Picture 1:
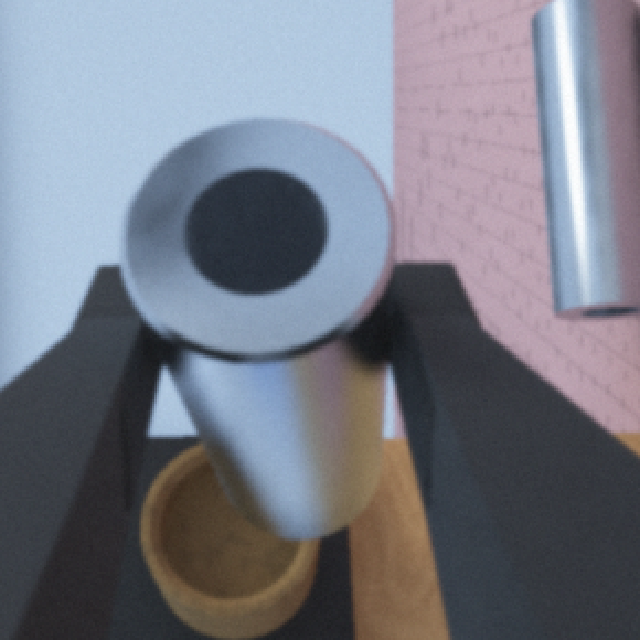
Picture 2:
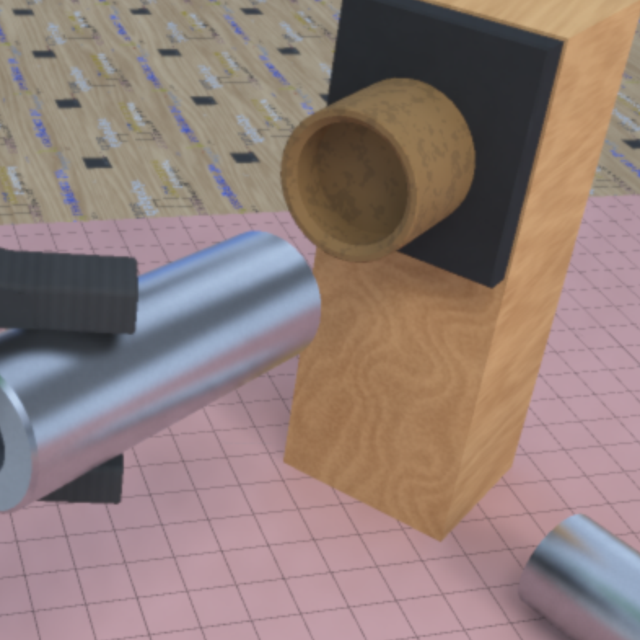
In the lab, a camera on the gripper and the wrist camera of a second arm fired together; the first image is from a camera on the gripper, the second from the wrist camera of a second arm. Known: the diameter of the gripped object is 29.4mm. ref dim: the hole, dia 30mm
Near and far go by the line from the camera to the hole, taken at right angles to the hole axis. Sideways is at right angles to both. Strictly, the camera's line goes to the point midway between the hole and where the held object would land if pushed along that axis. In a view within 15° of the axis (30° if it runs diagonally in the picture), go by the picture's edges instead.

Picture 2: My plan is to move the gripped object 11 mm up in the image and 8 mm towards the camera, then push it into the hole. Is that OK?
Not yet. Tilt the gripped object's rear end 4 degrees down in the image, pivoting on its tip. Then make that move, and guide it straight in.
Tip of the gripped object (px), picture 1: (299, 457)
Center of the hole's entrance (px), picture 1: (230, 523)
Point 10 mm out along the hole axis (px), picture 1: (228, 511)
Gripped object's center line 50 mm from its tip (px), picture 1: (280, 354)
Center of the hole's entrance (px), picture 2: (346, 187)
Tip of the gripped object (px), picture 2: (264, 296)
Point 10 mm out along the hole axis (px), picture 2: (324, 200)
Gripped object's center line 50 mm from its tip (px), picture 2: (112, 369)
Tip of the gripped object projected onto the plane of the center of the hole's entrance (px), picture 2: (347, 244)
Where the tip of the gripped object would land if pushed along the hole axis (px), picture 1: (296, 510)
